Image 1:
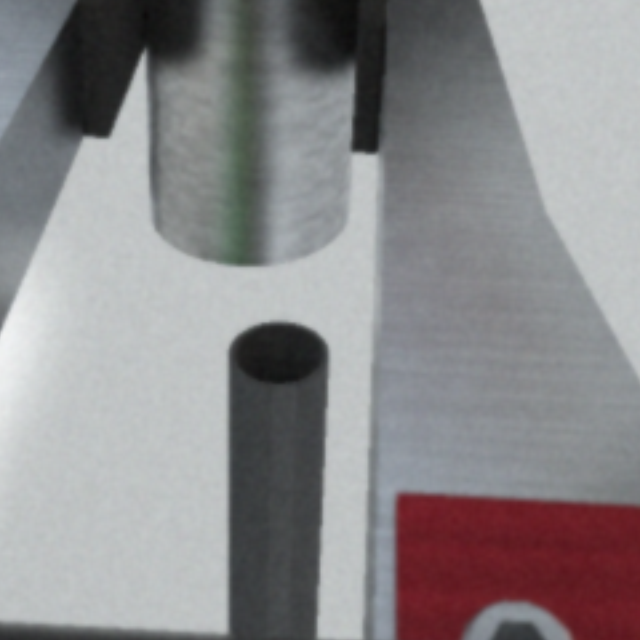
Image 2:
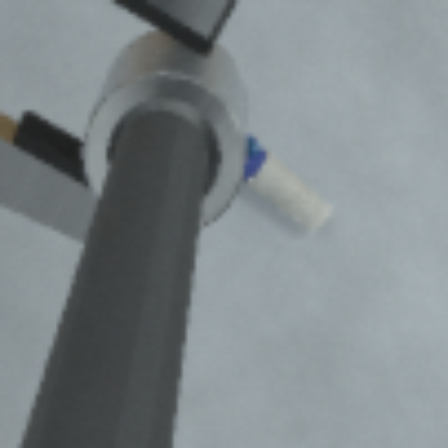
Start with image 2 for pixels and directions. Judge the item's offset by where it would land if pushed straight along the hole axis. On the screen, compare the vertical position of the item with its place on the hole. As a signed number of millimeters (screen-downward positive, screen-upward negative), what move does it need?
+3.5 mm
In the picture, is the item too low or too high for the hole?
It's too high in the picture.
